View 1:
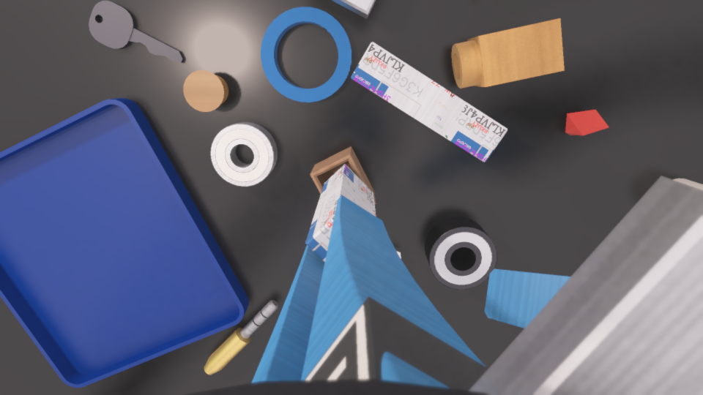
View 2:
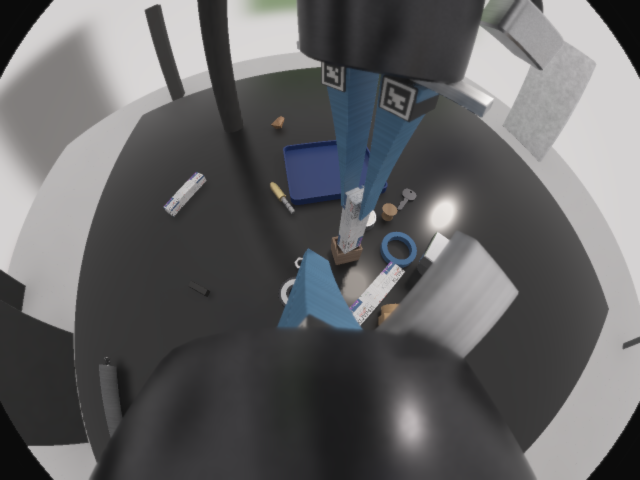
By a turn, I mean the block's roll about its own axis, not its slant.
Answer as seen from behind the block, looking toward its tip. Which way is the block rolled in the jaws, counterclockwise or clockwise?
Clockwise
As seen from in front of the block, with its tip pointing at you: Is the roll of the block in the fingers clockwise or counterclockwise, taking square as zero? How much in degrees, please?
Counterclockwise, 12 degrees
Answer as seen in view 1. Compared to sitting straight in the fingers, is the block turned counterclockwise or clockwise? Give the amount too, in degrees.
Clockwise, 12 degrees
